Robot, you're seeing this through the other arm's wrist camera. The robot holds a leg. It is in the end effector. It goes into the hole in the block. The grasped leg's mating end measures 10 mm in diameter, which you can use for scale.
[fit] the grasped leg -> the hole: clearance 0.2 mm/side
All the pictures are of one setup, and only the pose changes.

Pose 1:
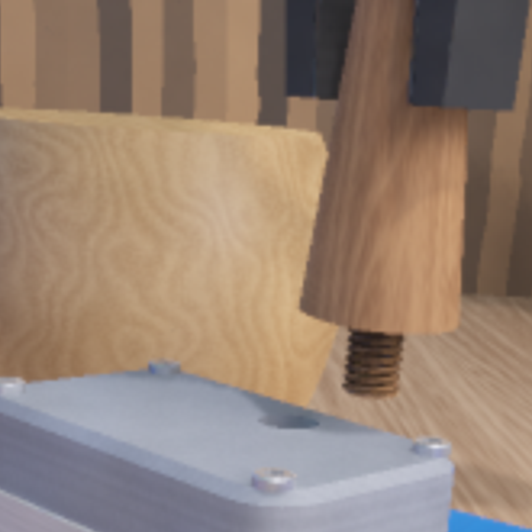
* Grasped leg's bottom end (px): (369, 391)
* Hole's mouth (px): (288, 421)

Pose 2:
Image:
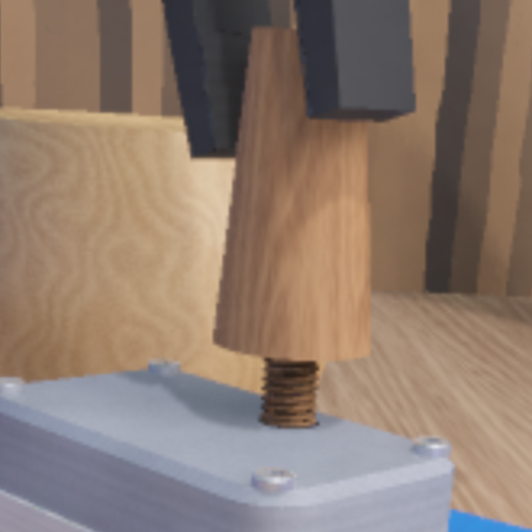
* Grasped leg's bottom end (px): (287, 420)
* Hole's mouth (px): (288, 421)

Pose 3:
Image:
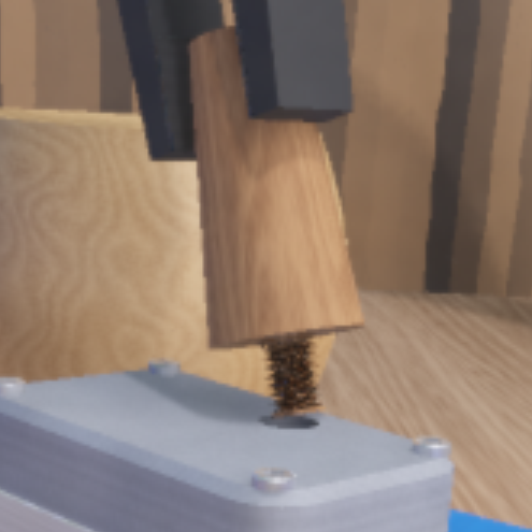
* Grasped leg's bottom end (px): (298, 414)
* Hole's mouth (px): (288, 421)

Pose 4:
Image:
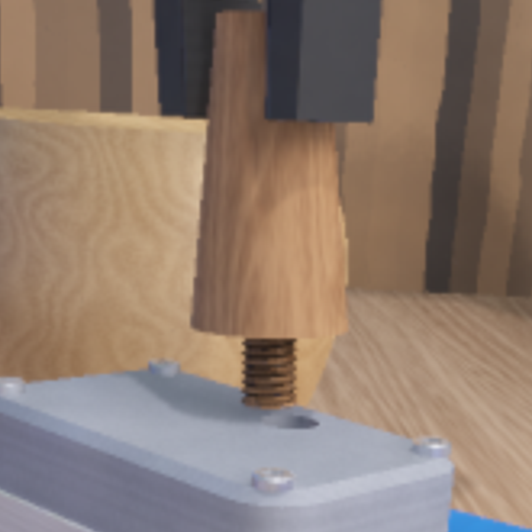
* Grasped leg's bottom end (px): (268, 404)
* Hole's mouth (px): (288, 421)

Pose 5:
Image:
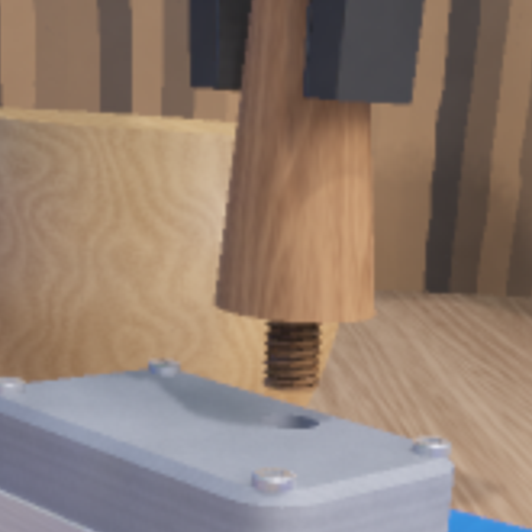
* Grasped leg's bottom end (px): (290, 386)
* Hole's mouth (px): (288, 421)

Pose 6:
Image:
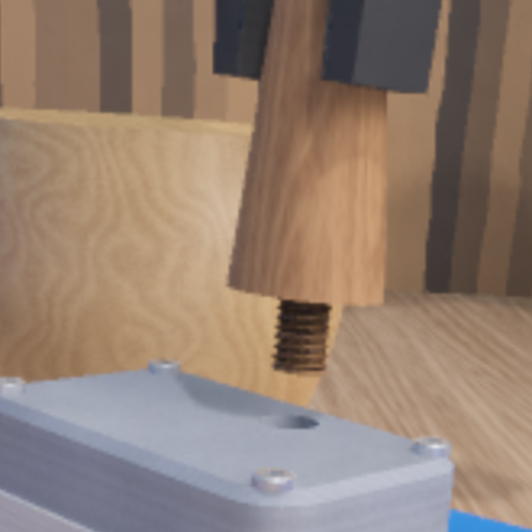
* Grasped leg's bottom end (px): (298, 370)
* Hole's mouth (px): (288, 421)

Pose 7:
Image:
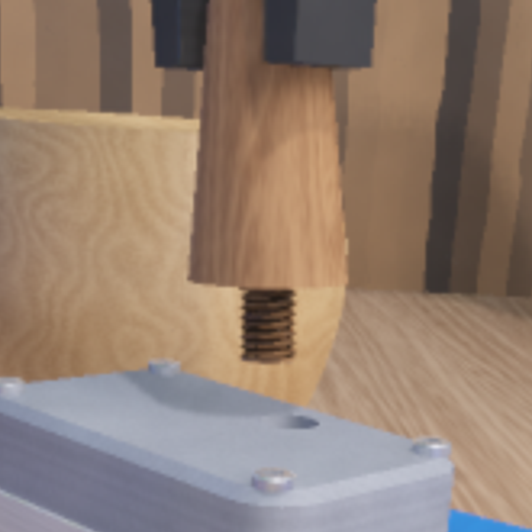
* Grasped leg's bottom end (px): (267, 359)
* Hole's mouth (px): (288, 421)

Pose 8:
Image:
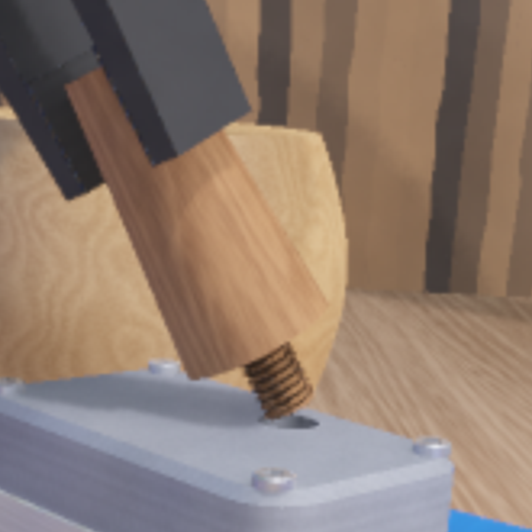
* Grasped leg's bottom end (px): (291, 406)
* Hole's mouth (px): (288, 421)
